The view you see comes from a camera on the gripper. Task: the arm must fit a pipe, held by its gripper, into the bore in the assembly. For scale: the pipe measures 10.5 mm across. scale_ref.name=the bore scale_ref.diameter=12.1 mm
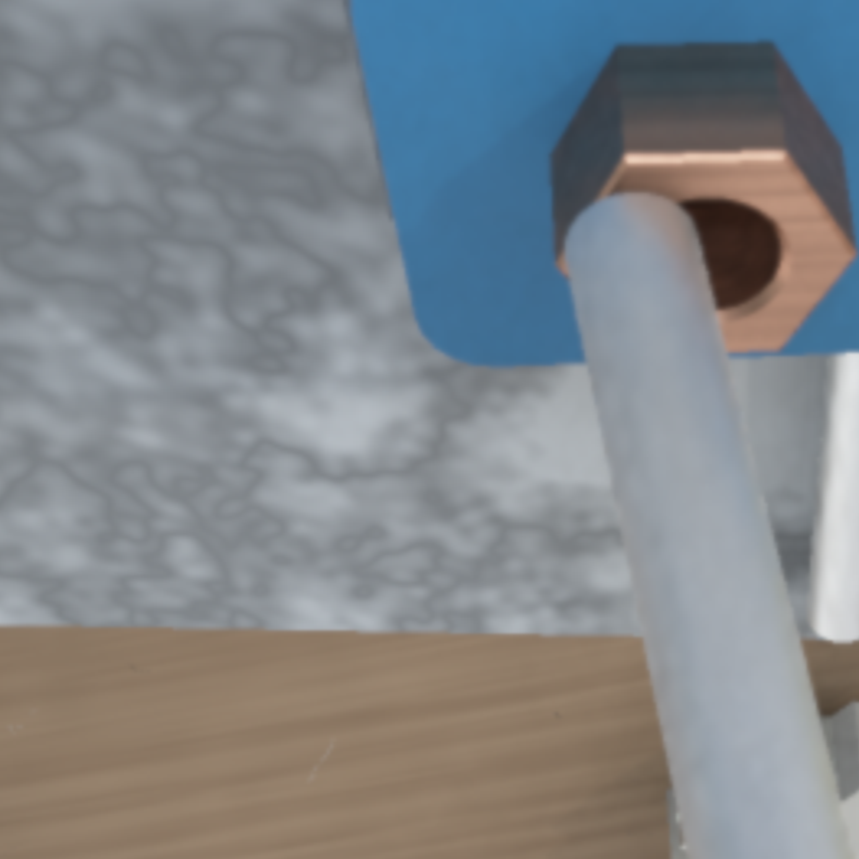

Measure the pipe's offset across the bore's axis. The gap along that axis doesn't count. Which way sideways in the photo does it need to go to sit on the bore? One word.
right

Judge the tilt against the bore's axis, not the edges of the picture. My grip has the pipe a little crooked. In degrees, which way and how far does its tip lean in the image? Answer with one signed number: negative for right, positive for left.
6°

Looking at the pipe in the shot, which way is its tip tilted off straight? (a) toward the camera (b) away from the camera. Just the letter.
b

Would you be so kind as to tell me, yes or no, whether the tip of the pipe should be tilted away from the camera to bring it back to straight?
No

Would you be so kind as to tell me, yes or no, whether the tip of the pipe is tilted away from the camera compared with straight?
Yes

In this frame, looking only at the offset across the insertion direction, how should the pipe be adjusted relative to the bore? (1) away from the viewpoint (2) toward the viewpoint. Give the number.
1

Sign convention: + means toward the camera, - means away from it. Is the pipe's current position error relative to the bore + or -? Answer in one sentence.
The error is +.
